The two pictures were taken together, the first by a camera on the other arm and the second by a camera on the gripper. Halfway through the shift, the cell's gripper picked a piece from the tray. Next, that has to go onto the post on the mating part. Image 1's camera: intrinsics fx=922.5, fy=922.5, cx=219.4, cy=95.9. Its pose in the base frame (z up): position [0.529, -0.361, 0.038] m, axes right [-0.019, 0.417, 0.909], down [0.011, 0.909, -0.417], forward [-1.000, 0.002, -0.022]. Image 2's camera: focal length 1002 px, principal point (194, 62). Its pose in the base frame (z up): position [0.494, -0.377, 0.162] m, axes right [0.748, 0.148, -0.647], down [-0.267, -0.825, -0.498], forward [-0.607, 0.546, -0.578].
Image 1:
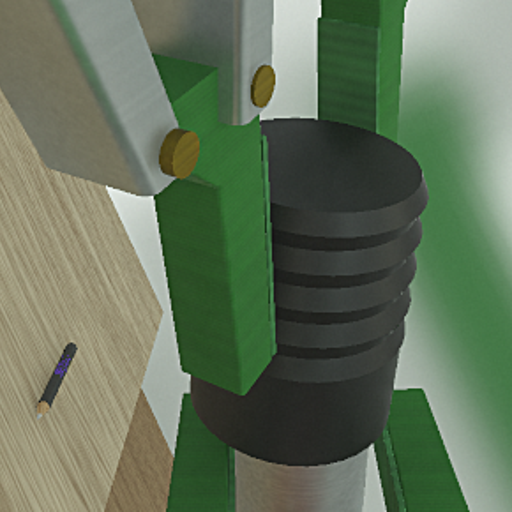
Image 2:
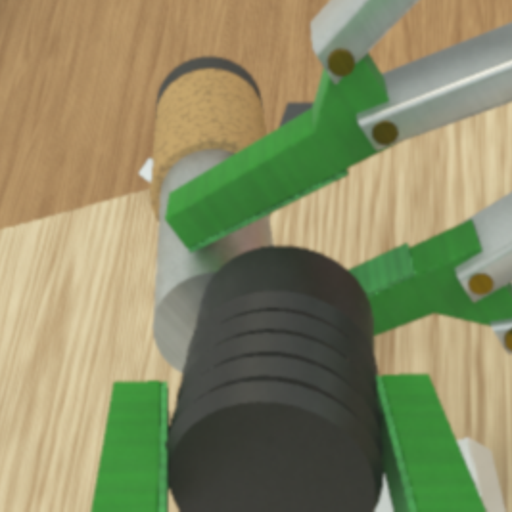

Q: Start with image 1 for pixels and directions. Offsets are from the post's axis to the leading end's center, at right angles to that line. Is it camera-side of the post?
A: Yes.
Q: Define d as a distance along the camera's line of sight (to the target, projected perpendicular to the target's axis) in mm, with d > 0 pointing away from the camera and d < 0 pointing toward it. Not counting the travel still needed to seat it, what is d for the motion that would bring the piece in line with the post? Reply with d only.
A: 12.1
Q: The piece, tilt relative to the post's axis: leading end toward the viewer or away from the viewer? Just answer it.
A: Toward
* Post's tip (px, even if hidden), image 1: (304, 348)
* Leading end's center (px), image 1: (288, 393)
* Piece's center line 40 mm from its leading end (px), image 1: (315, 163)
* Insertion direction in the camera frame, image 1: [0.01, 0.87, 0.49]
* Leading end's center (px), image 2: (285, 319)
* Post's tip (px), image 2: (219, 328)
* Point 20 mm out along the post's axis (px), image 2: (222, 402)
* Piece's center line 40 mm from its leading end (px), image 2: (270, 484)
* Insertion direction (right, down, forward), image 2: [0.00, -0.35, 0.94]
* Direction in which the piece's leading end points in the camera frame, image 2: [0.14, -0.35, 0.93]
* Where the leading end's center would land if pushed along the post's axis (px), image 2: (284, 312)
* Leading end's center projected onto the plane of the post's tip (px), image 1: (288, 403)
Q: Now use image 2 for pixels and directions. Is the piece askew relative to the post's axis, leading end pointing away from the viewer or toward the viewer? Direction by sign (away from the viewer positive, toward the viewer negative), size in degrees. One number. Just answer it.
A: 1
